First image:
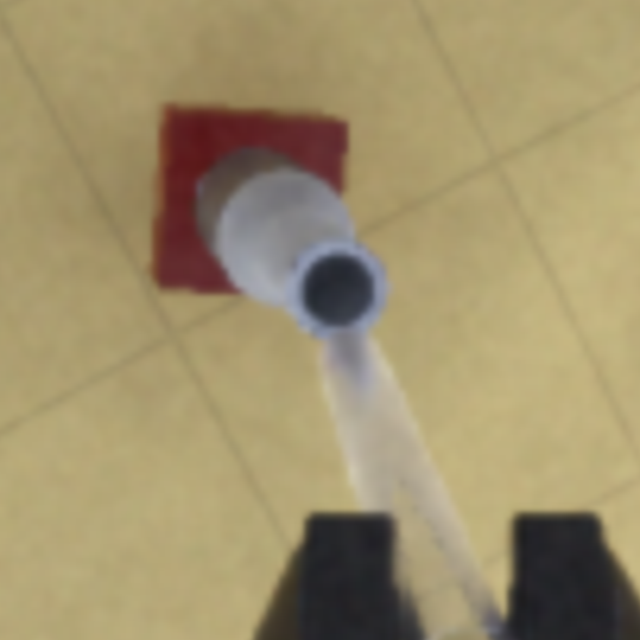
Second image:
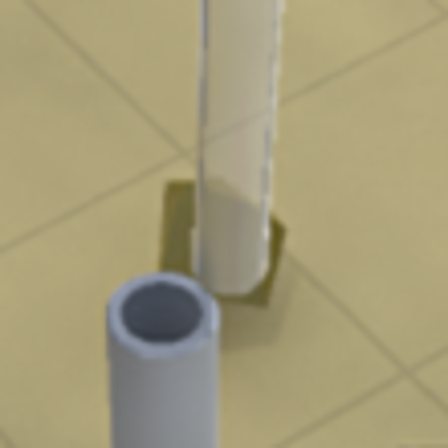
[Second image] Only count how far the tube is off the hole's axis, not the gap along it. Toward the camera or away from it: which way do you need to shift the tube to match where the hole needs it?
Toward

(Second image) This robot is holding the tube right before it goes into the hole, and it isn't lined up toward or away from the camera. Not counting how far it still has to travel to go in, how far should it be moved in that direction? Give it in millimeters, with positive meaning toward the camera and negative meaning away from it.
+2 mm

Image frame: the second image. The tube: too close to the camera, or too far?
Too far

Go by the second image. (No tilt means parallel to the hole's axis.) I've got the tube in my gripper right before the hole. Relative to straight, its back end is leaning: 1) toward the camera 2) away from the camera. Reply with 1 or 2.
1

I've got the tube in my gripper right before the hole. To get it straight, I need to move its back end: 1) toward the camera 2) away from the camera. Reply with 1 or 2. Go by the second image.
2

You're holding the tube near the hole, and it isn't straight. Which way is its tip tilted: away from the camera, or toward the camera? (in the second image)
away

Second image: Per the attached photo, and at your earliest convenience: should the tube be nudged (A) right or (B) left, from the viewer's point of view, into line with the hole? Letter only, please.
B
